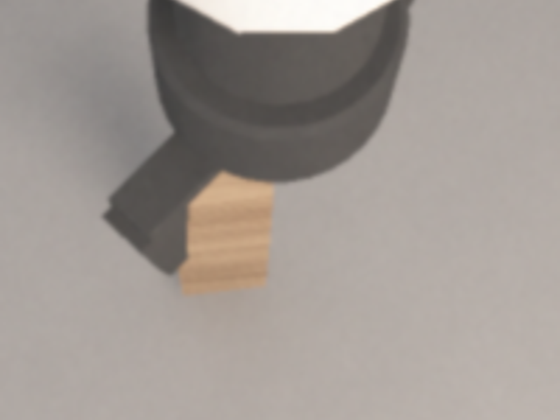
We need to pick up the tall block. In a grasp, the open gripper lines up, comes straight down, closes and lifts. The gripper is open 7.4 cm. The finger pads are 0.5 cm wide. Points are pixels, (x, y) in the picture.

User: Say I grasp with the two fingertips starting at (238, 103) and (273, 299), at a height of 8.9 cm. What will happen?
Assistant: It's held firmly, and lifts cleanly.
